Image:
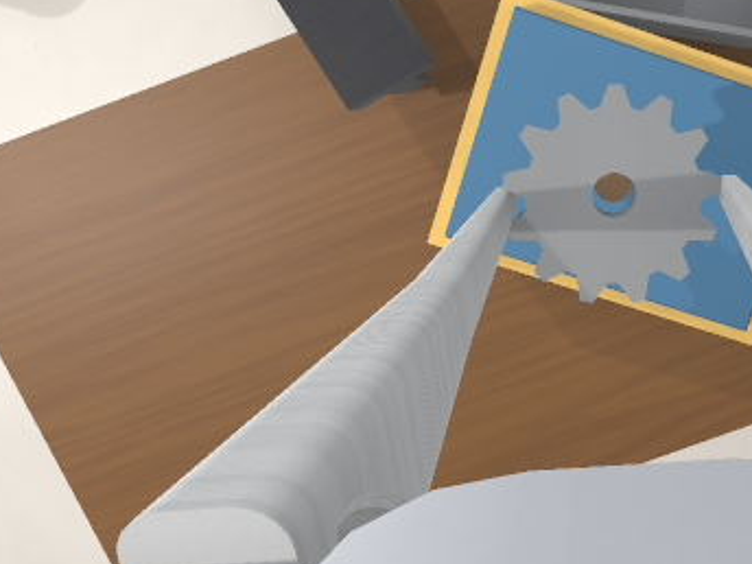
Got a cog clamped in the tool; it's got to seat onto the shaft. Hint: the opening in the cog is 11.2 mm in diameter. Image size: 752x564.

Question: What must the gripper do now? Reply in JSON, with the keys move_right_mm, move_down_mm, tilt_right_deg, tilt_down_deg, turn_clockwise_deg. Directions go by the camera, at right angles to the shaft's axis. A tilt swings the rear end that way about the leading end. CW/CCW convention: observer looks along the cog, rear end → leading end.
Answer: {"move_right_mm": 0.0, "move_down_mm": -0.1, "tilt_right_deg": -4, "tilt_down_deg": 6, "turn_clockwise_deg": 0}
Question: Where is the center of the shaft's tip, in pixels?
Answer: (612, 183)
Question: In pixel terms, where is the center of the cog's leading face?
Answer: (611, 192)
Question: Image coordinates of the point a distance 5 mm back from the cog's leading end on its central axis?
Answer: (613, 193)
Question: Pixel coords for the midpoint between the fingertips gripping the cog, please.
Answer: (617, 192)
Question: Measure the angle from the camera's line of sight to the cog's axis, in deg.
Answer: 6 deg
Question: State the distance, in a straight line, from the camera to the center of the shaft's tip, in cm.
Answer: 17.6 cm
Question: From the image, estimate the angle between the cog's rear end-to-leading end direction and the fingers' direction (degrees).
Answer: 15 deg
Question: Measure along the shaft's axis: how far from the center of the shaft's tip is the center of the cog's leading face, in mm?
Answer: Can't tell exactly when looking along the axis: roughly 0 to 18 mm. A side view would settle it.
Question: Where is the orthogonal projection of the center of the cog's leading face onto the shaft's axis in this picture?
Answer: (611, 191)
